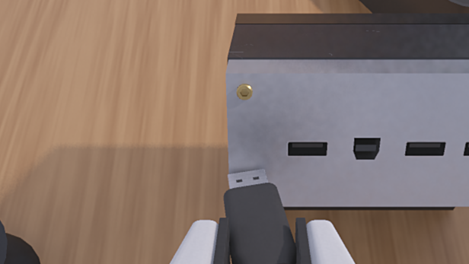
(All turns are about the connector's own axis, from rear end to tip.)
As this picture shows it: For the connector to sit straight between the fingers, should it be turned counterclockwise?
No
